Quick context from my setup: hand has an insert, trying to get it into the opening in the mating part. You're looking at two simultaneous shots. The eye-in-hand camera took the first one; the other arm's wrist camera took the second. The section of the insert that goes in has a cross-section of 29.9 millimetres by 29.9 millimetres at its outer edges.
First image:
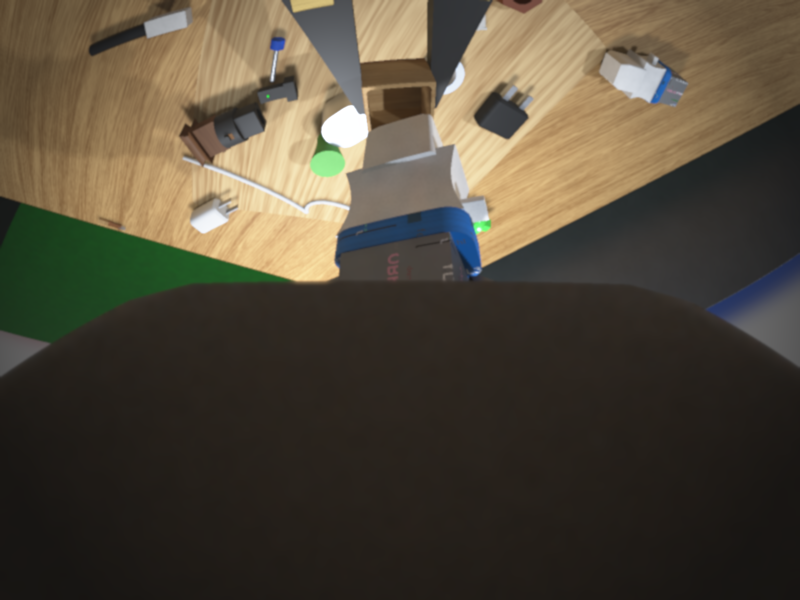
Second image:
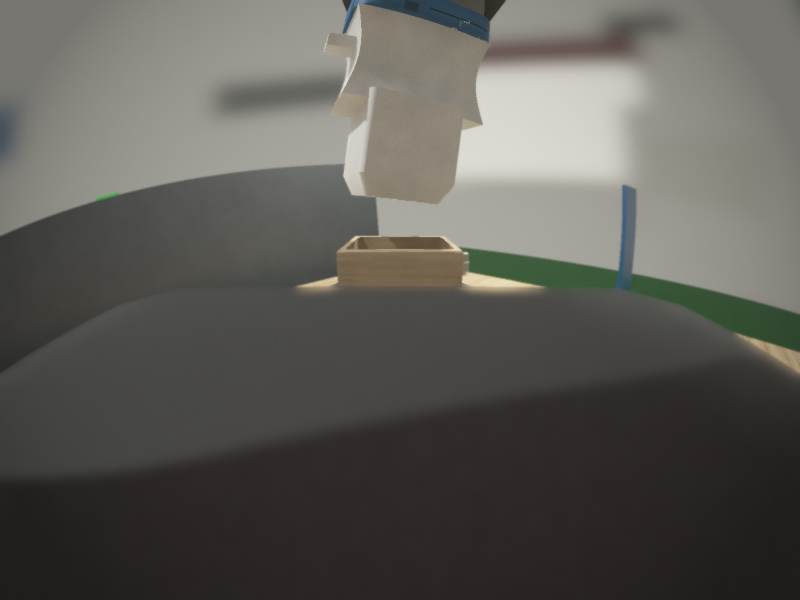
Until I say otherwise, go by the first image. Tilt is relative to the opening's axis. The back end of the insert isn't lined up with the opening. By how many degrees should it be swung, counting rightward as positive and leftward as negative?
+7°
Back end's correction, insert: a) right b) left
a
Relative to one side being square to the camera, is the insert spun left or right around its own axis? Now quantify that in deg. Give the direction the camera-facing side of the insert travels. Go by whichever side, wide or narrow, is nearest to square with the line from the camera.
20 degrees left
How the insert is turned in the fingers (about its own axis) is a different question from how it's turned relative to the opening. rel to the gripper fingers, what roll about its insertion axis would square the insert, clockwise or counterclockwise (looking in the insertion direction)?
clockwise
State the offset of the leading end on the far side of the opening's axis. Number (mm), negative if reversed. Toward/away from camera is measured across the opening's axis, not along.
+6.7
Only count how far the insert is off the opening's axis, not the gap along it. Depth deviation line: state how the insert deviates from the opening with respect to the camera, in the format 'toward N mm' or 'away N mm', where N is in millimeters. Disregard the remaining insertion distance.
away 6.7 mm
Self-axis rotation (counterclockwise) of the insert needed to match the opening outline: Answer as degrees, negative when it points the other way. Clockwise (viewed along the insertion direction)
-19
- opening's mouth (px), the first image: (400, 113)
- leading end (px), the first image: (409, 138)
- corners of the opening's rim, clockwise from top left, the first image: (366, 90), (431, 85), (429, 134), (372, 139)
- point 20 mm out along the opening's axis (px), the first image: (405, 136)
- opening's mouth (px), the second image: (400, 241)
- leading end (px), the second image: (392, 198)
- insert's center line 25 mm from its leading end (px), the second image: (401, 126)
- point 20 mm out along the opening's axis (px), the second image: (400, 178)
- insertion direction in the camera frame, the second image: [0.00, 0.95, 0.31]
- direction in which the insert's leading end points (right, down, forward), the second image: [-0.12, 0.94, 0.31]
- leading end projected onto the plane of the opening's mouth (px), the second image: (392, 239)
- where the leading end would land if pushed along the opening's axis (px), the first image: (405, 123)
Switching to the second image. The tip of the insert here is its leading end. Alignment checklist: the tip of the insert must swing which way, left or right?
right
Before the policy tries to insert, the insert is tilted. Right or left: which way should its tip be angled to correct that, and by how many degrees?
Right, 7 degrees
